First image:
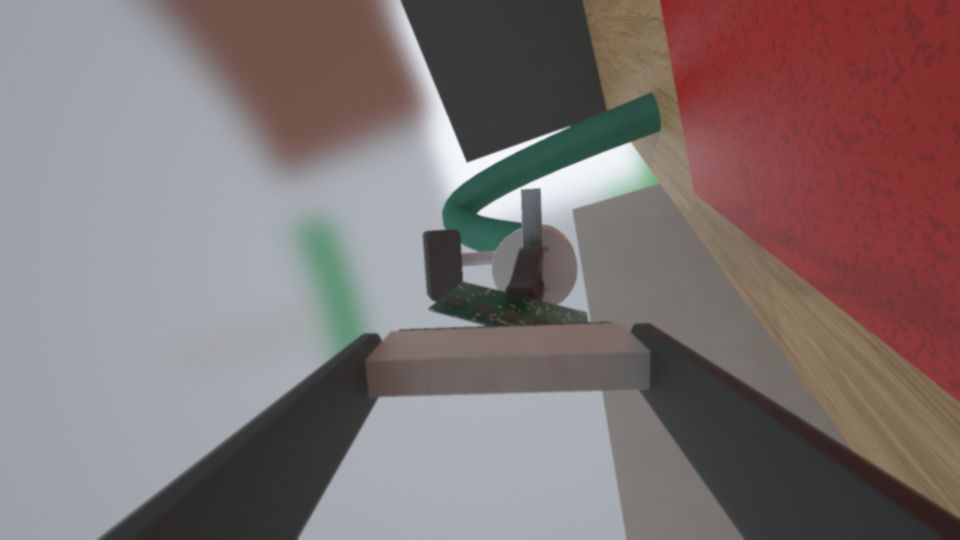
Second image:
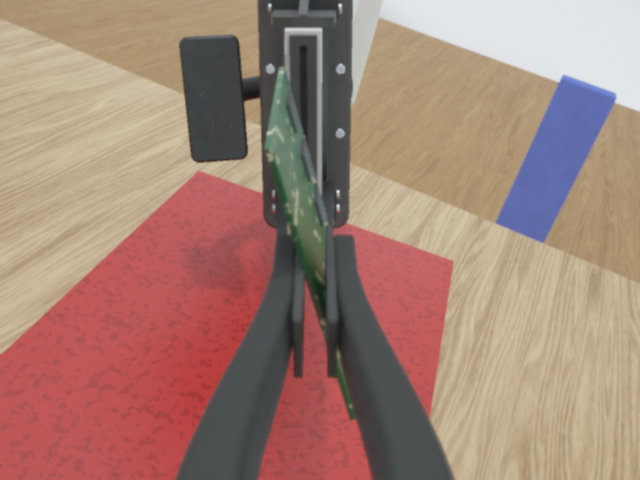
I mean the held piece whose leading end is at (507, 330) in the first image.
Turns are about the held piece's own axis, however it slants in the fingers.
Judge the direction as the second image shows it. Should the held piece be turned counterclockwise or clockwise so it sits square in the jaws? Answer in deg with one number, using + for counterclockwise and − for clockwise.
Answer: -15
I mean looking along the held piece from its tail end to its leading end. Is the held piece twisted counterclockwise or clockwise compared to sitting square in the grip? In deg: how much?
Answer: Counterclockwise, 15°
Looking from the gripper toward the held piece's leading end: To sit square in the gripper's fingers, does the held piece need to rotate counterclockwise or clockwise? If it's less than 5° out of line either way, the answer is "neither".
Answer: Clockwise
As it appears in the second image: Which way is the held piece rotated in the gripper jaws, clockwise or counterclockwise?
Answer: Counterclockwise
